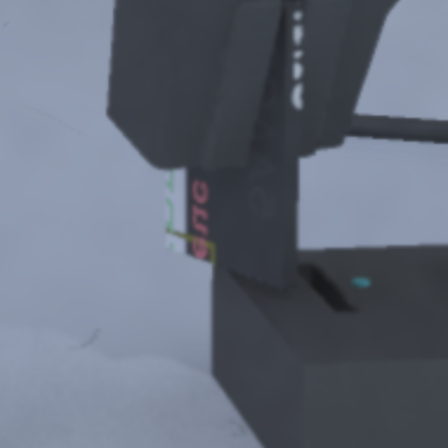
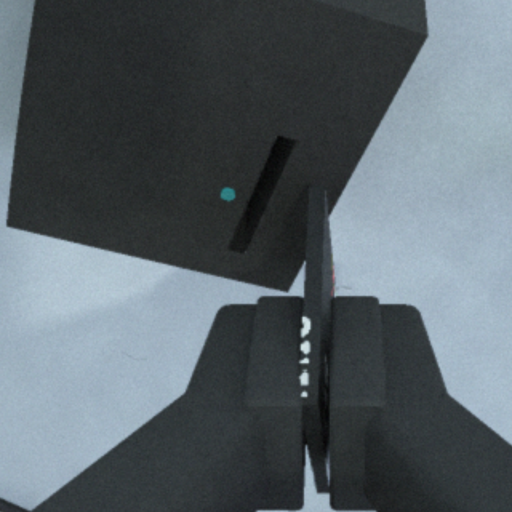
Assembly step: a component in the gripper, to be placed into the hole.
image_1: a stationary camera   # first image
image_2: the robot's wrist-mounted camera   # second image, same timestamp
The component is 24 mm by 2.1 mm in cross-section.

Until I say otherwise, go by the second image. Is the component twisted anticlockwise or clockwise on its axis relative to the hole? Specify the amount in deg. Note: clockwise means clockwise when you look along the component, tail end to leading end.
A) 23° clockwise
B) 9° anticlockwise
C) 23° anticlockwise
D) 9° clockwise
C

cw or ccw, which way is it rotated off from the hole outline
ccw

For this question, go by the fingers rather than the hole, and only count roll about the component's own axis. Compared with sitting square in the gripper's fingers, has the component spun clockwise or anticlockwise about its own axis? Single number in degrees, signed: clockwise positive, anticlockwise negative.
-4

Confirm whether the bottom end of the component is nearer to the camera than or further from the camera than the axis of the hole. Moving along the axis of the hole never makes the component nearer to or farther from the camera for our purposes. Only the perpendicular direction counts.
Further

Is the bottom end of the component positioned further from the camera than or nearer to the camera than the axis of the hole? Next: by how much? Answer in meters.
Further, 0.006 m
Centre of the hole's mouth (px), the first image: (323, 285)
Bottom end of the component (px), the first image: (230, 267)
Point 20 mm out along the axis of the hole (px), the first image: (327, 114)
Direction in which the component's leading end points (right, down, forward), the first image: [-0.01, 0.94, 0.35]
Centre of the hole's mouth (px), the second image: (259, 201)
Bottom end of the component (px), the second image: (324, 244)
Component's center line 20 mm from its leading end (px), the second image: (319, 367)
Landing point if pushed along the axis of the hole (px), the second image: (324, 235)
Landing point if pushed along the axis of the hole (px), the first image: (229, 281)
